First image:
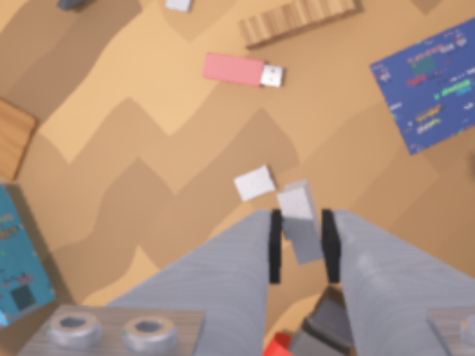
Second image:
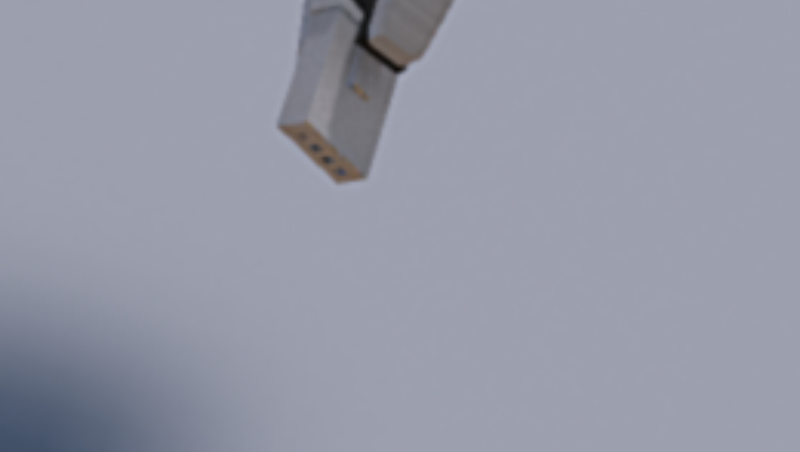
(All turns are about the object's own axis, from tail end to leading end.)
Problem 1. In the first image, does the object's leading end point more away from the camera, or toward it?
Away

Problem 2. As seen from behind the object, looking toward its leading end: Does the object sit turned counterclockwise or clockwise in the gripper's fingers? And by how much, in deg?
Counterclockwise, 17 degrees

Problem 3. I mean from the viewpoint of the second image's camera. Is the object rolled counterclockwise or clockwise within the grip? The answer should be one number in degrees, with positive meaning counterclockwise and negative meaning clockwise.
-17
